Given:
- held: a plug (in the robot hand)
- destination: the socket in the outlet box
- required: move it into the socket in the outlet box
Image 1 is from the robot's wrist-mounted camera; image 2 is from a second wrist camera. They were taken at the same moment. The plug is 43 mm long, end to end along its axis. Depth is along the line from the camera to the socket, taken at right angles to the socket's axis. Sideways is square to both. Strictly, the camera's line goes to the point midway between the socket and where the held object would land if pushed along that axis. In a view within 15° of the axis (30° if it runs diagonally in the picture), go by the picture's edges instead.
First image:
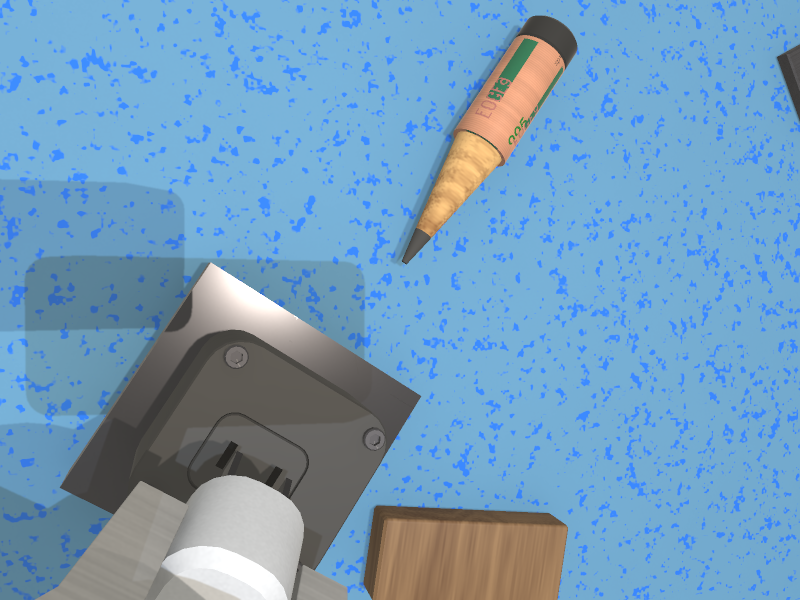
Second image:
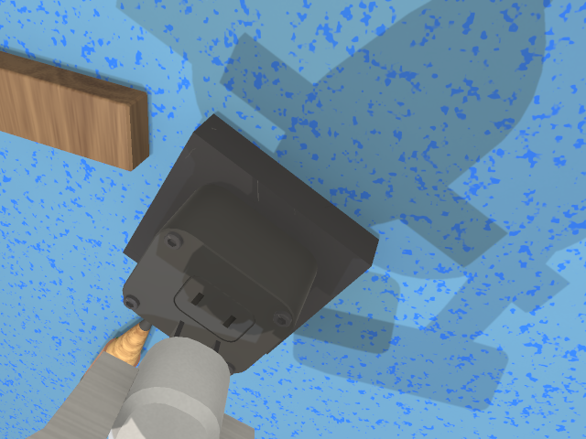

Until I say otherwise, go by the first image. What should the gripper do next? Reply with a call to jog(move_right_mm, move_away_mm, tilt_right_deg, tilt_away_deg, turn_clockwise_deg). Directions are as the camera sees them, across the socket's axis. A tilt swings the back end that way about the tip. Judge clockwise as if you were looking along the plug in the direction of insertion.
jog(-1.4, 1.1, 21, -11, 3)

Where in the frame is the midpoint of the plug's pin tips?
(258, 474)

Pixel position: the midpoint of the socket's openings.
(249, 467)

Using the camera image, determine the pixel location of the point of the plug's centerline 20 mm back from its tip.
(239, 531)

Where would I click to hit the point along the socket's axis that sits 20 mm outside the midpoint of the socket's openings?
(258, 494)

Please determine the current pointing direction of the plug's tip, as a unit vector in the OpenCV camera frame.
[0.00, -0.33, 0.94]

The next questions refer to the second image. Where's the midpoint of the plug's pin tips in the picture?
(195, 338)

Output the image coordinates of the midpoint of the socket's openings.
(213, 310)

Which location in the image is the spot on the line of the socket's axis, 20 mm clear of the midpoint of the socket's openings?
(184, 357)

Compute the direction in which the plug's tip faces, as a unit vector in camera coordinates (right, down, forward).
[0.00, -0.33, 0.94]

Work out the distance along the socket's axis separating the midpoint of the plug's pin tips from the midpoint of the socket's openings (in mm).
11.1

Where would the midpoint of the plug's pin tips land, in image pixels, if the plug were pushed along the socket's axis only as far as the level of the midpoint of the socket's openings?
(211, 313)

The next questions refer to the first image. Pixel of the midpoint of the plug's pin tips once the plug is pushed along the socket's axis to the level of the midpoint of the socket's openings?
(253, 461)
